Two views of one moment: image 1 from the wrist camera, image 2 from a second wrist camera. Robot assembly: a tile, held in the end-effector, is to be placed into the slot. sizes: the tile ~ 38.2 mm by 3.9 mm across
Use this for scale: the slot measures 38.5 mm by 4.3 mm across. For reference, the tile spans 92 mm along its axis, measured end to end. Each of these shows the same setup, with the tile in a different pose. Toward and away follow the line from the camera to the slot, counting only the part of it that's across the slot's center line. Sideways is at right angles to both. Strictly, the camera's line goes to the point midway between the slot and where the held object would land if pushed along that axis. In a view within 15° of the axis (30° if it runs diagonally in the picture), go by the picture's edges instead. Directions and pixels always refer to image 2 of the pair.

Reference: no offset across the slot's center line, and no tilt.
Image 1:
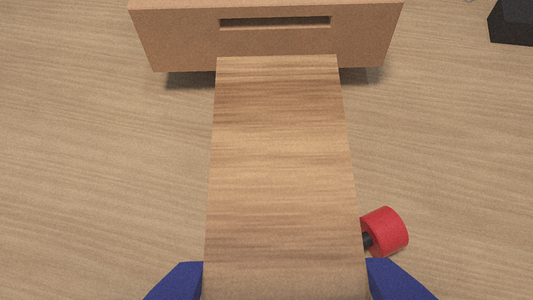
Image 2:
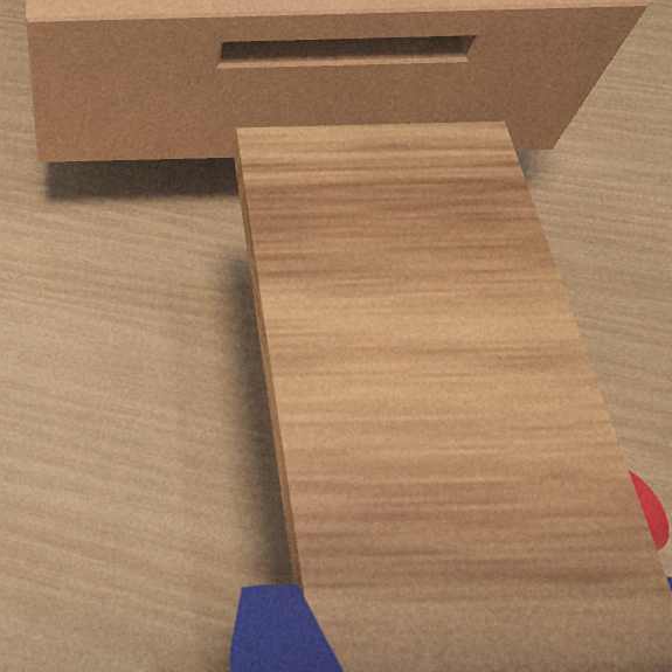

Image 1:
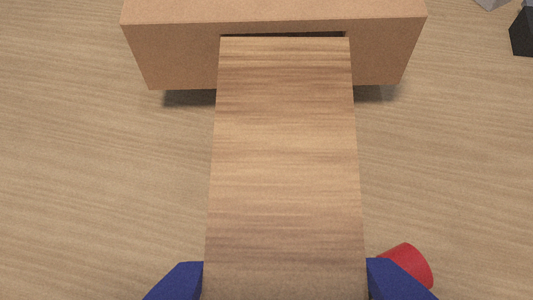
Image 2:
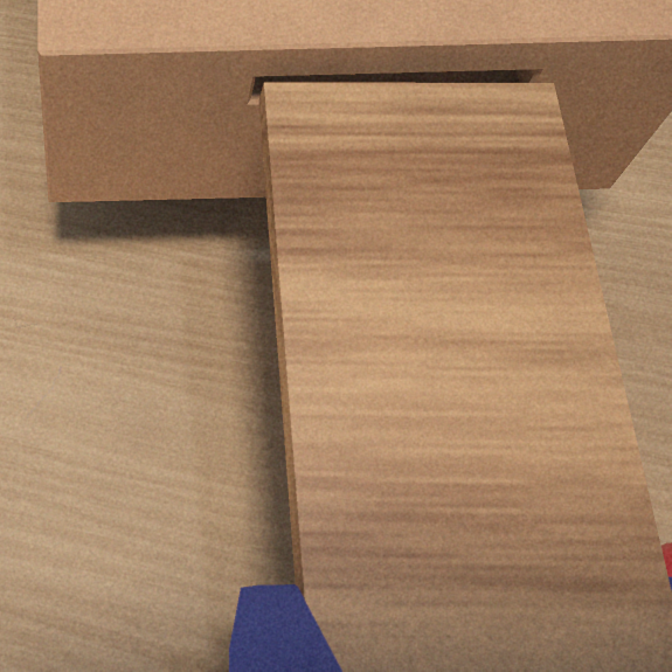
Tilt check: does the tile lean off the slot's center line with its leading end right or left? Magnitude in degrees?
right, 5 degrees

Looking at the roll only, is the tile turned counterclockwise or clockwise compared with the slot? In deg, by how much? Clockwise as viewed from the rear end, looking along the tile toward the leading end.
0 degrees

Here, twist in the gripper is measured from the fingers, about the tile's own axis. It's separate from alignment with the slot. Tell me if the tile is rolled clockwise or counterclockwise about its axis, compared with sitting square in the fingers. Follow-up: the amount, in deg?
0 degrees

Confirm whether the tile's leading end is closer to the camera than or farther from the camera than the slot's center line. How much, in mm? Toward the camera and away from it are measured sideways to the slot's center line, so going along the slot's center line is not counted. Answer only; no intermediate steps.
closer, 2.2 mm

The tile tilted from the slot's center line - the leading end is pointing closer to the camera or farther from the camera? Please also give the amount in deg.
closer, 6 degrees

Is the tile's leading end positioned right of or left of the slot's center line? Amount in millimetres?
right, 1.2 mm

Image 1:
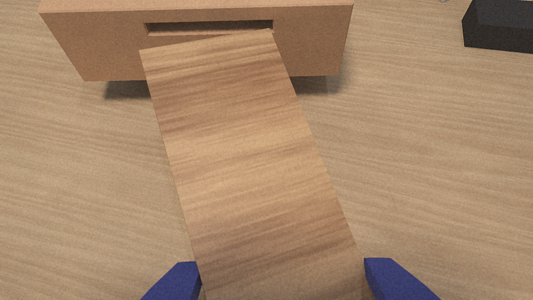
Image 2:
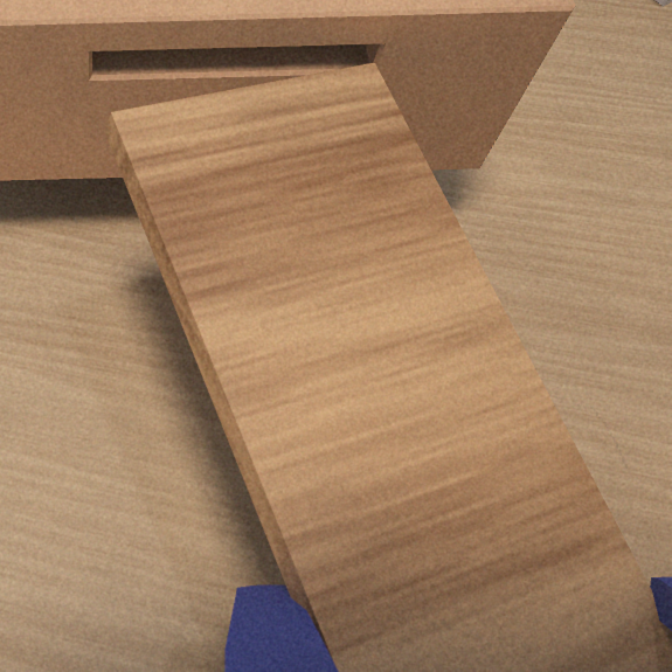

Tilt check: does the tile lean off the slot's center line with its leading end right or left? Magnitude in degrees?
left, 14 degrees

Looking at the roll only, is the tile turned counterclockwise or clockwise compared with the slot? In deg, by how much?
clockwise, 10 degrees

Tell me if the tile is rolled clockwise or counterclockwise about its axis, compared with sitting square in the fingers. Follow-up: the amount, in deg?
clockwise, 12 degrees

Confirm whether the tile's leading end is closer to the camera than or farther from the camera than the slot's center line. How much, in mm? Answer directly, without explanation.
closer, 2.3 mm

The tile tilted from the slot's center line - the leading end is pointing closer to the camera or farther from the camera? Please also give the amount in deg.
closer, 16 degrees

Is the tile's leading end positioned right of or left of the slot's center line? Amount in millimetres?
right, 0.5 mm

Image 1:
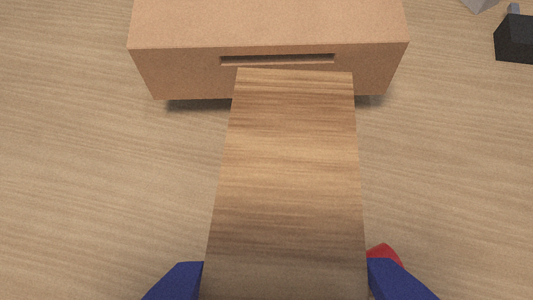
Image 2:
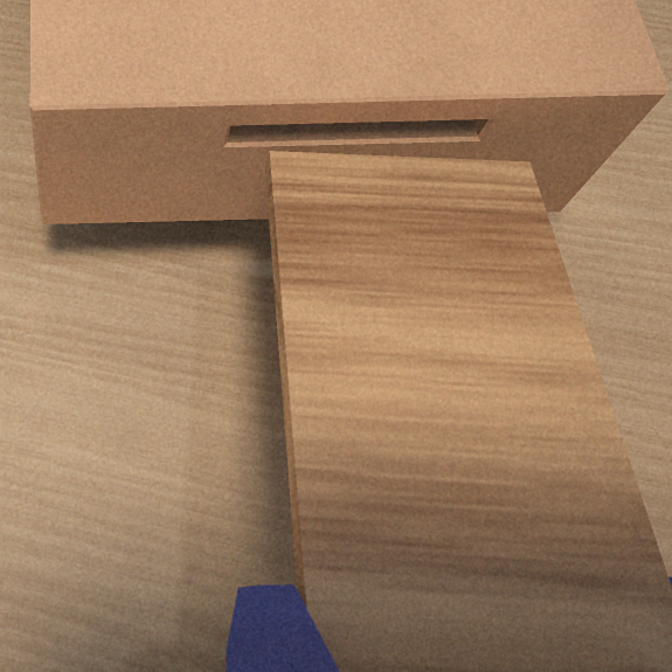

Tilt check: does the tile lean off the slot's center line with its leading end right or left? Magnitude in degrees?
0 degrees

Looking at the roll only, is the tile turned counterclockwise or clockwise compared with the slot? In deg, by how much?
0 degrees

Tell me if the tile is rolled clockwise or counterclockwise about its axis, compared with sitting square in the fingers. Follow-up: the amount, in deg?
0 degrees

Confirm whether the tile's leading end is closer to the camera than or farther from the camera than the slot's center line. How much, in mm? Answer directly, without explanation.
farther, 3.8 mm

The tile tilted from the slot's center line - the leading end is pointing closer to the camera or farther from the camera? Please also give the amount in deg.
farther, 12 degrees

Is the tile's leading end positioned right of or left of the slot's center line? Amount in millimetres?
right, 4.4 mm

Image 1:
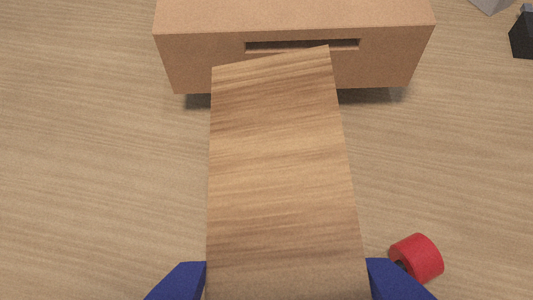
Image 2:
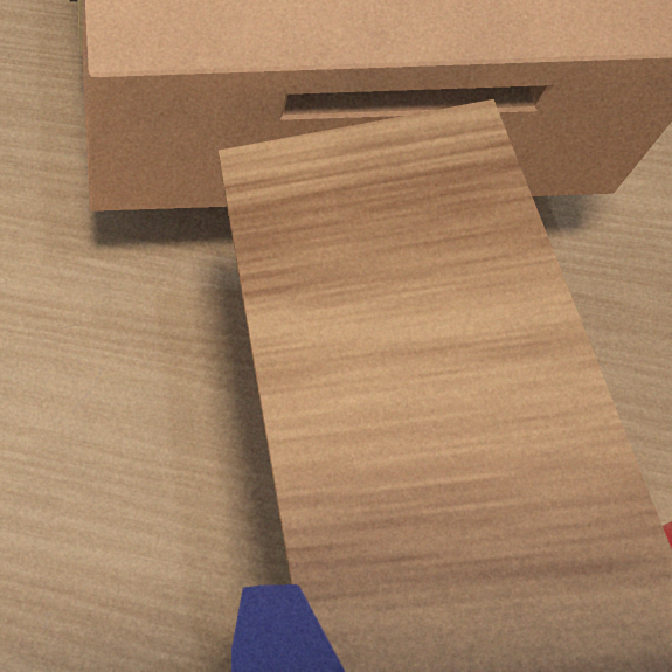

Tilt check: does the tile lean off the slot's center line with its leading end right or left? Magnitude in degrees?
left, 1 degree

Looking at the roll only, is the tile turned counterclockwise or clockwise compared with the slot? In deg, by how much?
counterclockwise, 12 degrees

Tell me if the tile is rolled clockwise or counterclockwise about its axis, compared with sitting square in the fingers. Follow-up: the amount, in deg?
counterclockwise, 12 degrees

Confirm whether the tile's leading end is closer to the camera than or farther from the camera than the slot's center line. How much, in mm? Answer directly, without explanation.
closer, 6.5 mm

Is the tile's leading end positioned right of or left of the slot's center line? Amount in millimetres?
left, 9.4 mm

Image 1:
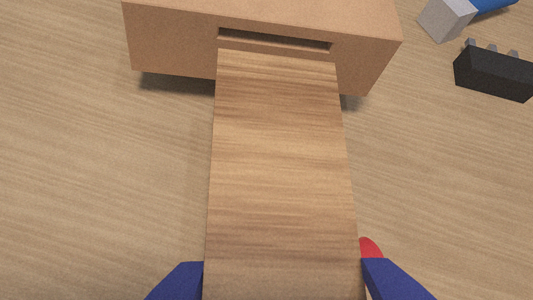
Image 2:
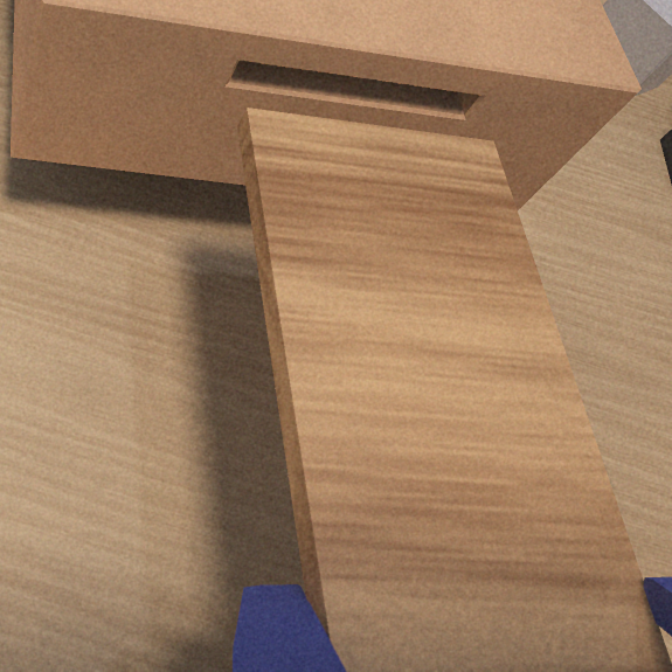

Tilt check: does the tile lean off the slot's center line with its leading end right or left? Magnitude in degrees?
0 degrees

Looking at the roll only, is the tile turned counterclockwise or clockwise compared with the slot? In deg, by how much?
0 degrees

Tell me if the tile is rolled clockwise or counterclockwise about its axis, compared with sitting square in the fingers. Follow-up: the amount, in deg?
clockwise, 12 degrees

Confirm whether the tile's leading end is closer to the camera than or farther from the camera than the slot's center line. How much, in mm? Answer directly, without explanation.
0.0 mm

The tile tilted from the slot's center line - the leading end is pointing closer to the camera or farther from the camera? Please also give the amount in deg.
0 degrees

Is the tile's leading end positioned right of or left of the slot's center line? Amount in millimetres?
0.0 mm
